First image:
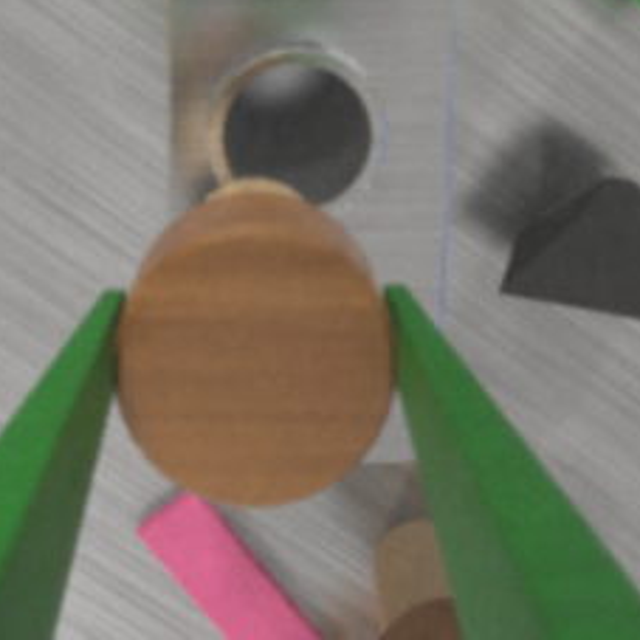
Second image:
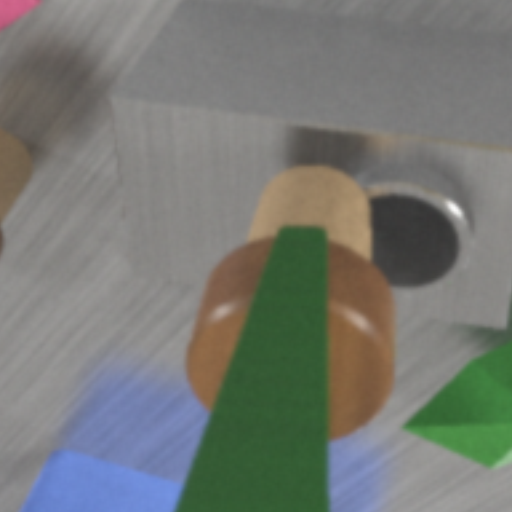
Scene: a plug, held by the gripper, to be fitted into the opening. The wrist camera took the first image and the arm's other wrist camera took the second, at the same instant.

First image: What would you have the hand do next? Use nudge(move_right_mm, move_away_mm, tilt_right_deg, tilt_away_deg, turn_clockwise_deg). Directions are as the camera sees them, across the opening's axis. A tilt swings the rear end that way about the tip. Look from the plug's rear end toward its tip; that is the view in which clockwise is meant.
nudge(9.6, -15.5, 1, 7, 0)
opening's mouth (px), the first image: (297, 137)
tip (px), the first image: (254, 247)
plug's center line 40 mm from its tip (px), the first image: (255, 353)
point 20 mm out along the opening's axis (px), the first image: (309, 184)
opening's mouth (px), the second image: (400, 242)
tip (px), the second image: (314, 212)
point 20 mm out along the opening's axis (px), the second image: (385, 311)
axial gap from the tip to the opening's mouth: 2.4 mm
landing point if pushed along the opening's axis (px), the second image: (317, 204)
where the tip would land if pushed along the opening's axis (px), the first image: (253, 240)
